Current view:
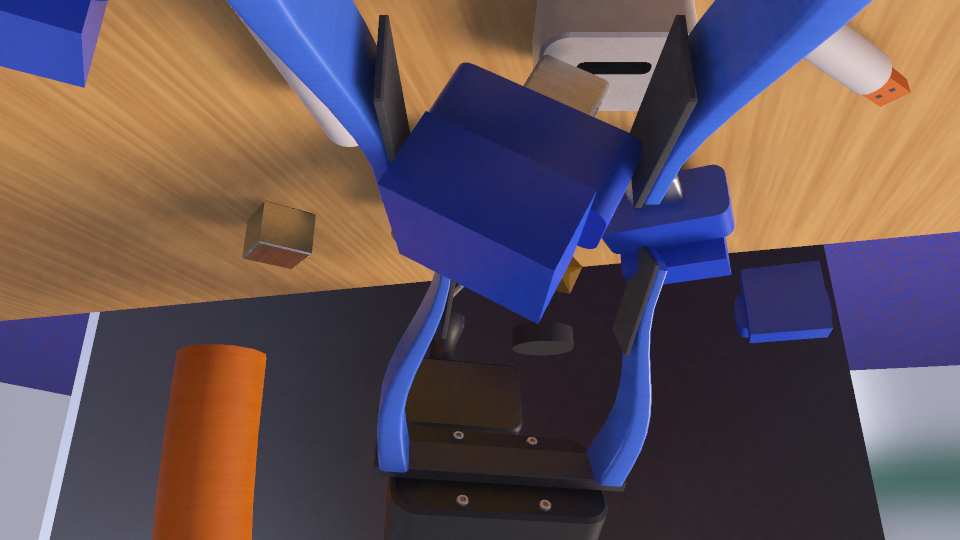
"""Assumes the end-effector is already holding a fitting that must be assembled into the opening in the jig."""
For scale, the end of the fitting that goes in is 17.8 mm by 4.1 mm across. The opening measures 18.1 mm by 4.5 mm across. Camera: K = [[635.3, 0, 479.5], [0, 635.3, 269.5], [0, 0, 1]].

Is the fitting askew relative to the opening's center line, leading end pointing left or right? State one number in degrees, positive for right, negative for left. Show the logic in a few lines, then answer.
Leading end at (575, 72)
50 mm back along its center line: (473, 248)
If it were straight, that would be at (588, 274)
The difference has a component of 111.7 px left
At about 4.83 px/mm, that's 111.7 / 4.83 = 23.1 mm
Its rear end leans asin(23.1 / 50) = 28° that way, so its leading end points right
Answer: 28

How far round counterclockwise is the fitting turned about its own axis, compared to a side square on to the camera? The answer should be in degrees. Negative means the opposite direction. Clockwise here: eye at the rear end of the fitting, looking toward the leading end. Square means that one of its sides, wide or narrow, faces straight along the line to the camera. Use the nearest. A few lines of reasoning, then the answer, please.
Across its leading end, its midline runs from (542, 58) to (608, 86)
Square to the camera, that would run from (544, 54) to (606, 91)
So it's rolled about 12° counterclockwise
Answer: 12

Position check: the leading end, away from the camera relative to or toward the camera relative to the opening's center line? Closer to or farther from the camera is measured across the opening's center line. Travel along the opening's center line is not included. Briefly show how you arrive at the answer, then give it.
Leading end at (575, 72), opening at (613, 68)
Gap along the axis ≈ 4.5 mm
Pushed straight in, it lands at (574, 57)
Its miss has a component of 16.6 px toward the camera
Scale that way ≈ 2.72 px/mm
Offset = 16.6 / 2.72 = 6.1 mm
Answer: Toward

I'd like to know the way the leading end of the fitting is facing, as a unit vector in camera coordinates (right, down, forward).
[0.47, -0.83, 0.31]

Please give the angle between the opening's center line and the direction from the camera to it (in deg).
52 degrees

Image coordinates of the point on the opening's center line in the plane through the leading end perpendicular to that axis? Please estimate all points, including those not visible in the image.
(614, 83)
